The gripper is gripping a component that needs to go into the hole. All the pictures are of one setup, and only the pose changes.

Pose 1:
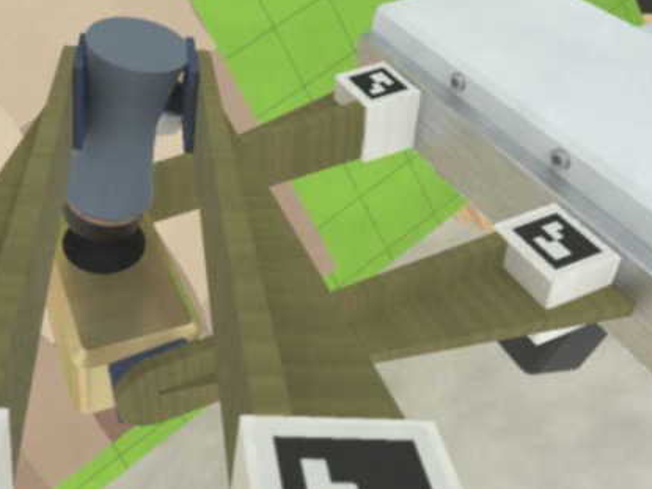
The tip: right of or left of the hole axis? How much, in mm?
left, 0.7 mm

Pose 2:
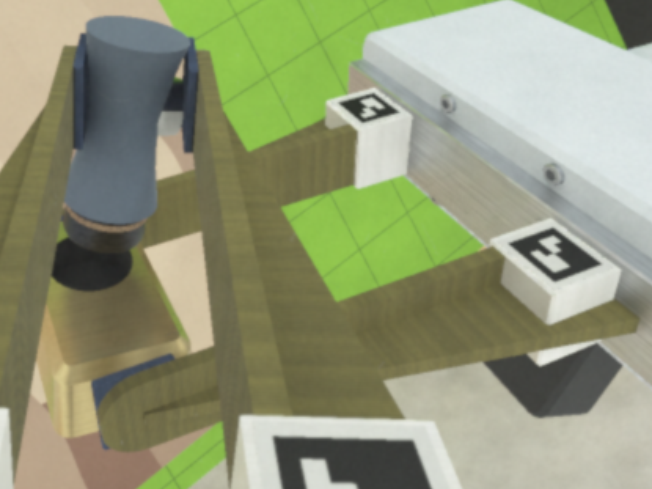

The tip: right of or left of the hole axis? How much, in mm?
right, 2.8 mm

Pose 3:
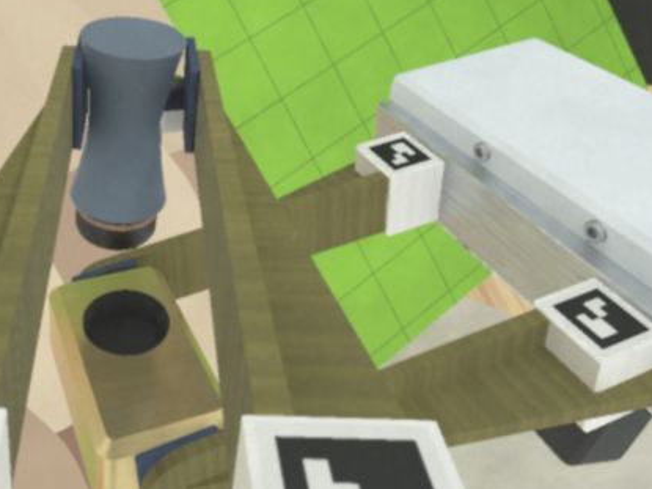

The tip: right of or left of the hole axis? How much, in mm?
left, 2.9 mm

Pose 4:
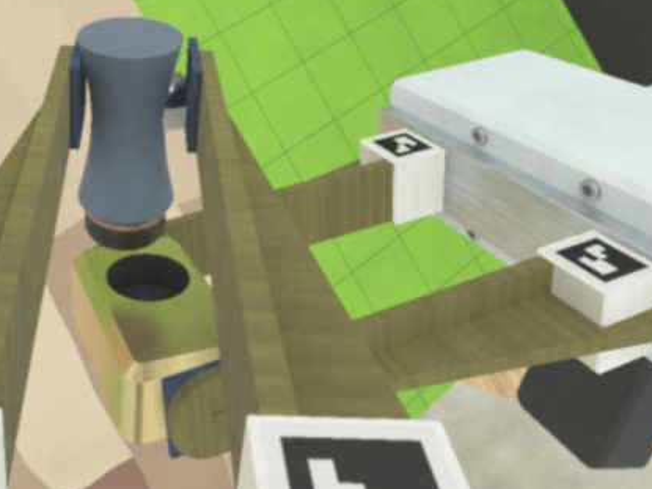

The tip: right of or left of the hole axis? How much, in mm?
left, 5.4 mm

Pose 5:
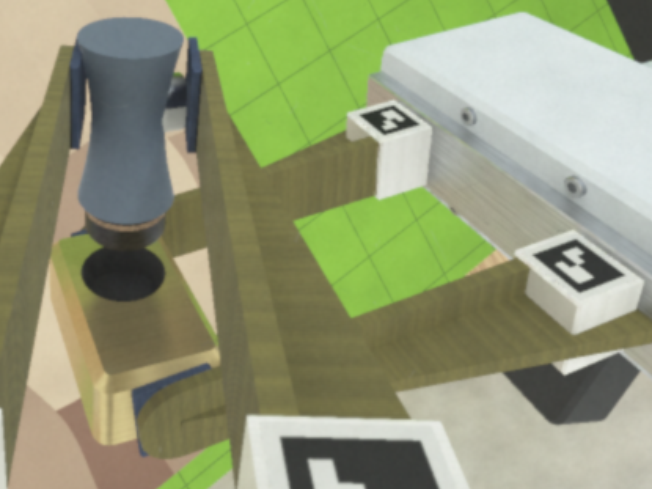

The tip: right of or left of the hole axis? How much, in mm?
0.0 mm

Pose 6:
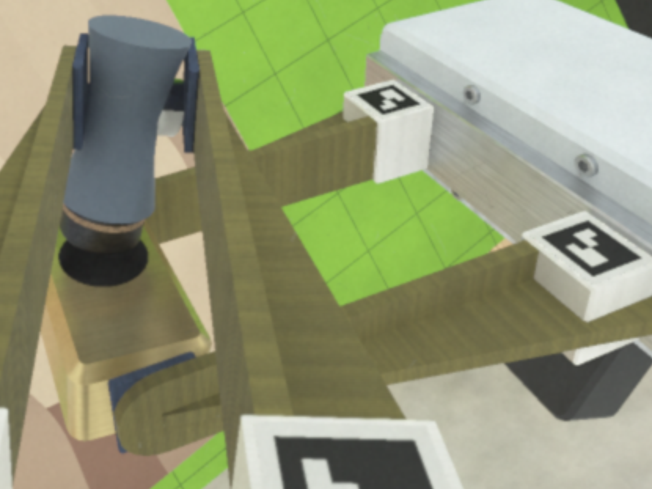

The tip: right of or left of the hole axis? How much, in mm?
left, 0.9 mm

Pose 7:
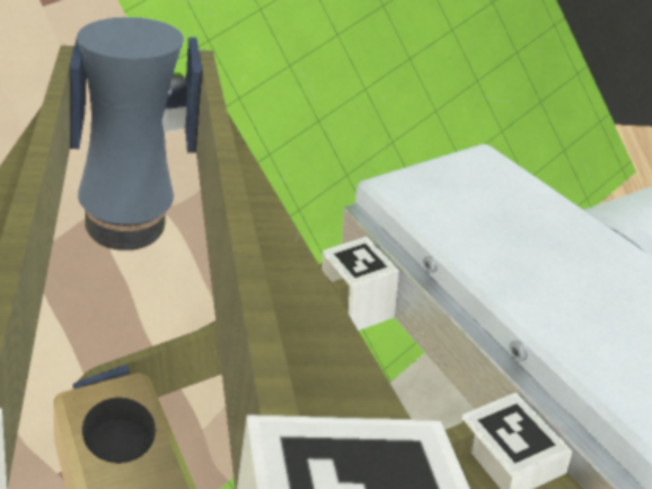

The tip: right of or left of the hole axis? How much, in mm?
0.0 mm

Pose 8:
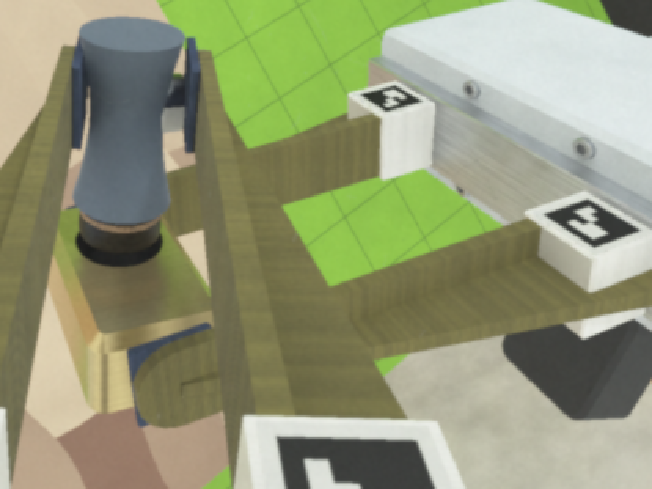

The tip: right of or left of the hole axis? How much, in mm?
0.0 mm
